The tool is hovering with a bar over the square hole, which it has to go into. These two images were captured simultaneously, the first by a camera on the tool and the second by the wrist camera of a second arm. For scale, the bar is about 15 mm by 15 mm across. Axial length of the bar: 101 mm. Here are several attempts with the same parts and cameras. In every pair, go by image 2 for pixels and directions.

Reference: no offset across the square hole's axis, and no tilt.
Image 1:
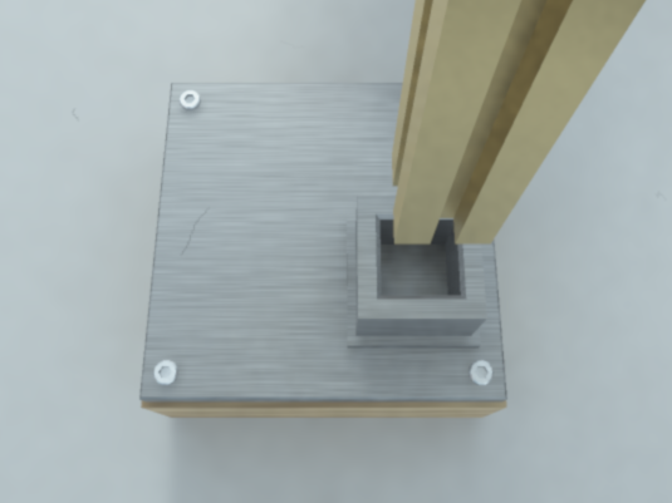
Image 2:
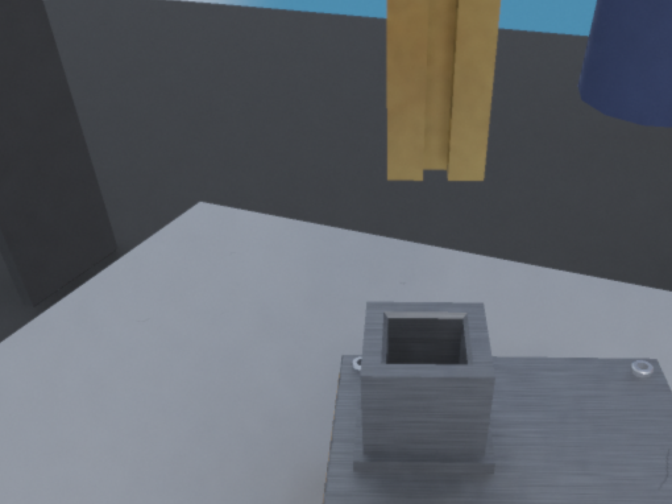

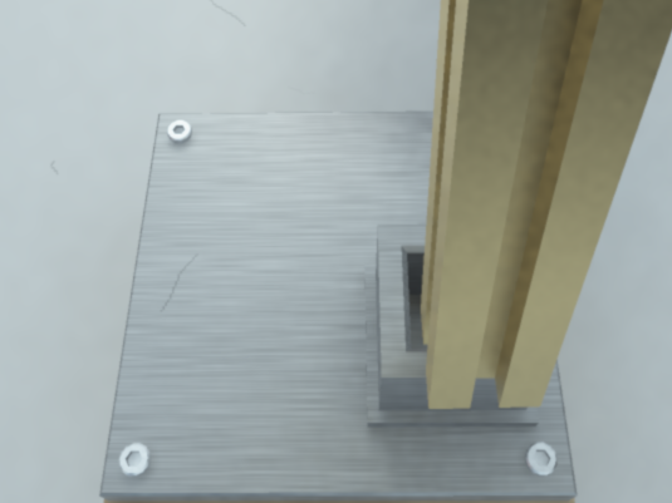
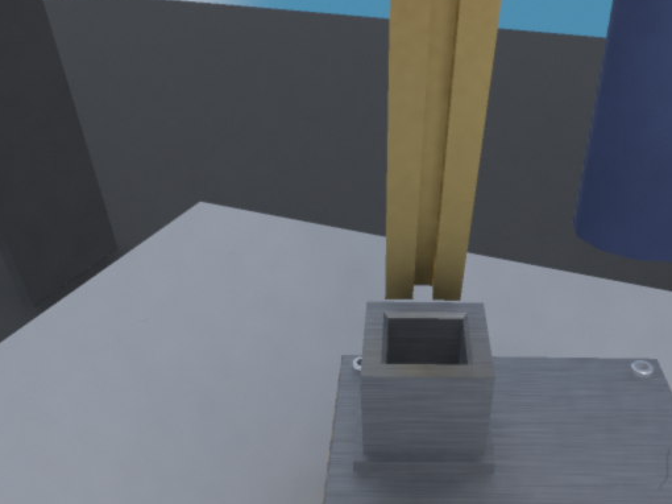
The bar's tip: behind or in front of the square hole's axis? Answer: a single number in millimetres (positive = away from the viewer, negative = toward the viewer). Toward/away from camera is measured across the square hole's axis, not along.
11.5

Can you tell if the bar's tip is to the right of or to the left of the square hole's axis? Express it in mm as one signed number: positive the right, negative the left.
-1.4
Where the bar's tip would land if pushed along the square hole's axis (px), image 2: (420, 304)

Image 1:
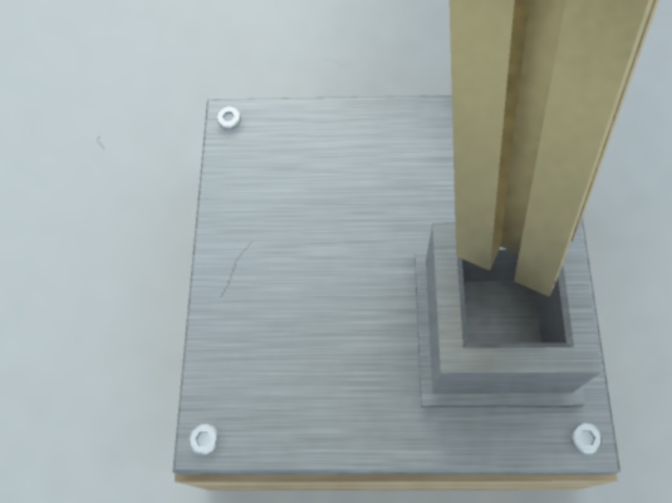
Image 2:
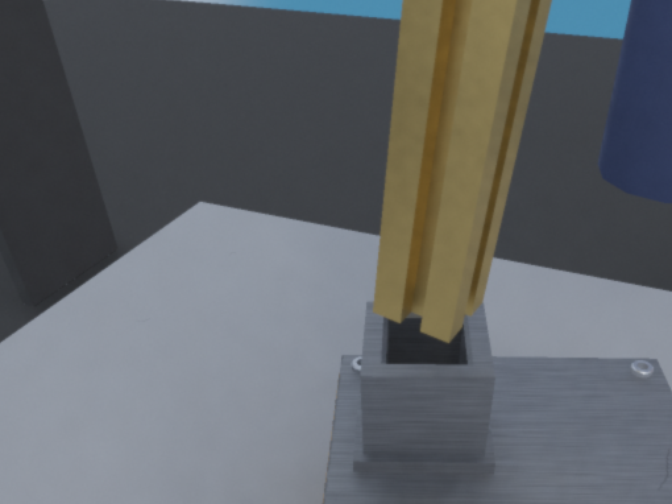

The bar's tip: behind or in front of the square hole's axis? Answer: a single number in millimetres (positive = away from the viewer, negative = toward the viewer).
-6.3

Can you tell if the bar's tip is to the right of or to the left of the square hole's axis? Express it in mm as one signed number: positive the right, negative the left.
0.3
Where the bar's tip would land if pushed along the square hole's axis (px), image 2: (426, 356)
